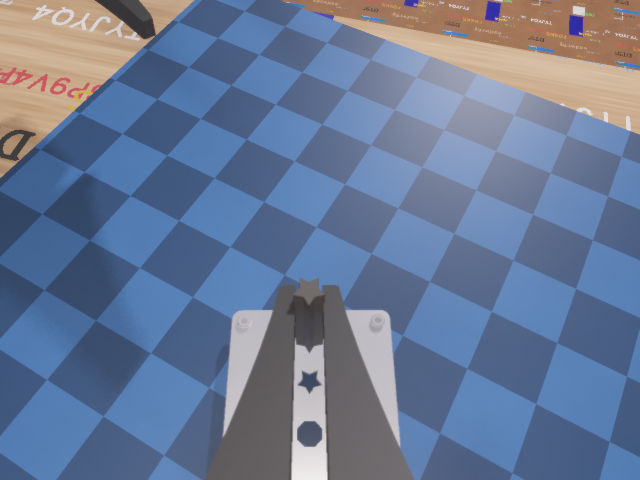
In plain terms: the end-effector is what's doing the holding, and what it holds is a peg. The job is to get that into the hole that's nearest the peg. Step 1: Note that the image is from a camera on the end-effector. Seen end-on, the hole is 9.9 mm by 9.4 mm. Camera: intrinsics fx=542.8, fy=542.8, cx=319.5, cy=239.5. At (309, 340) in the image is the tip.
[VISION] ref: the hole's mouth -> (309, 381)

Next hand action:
It's lined up and straight, so guide it straight in.
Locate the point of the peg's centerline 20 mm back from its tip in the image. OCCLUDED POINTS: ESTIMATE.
(309, 315)
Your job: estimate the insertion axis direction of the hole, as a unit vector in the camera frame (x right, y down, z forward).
[-0.02, 0.51, 0.86]
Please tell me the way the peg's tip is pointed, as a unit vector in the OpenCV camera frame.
[-0.01, 0.52, 0.85]
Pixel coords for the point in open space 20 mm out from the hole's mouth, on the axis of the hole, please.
(309, 364)
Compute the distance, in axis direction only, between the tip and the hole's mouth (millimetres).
44.6
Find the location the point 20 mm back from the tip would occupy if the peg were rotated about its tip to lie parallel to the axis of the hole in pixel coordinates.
(309, 316)
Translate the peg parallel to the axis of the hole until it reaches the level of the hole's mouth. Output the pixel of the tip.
(309, 380)
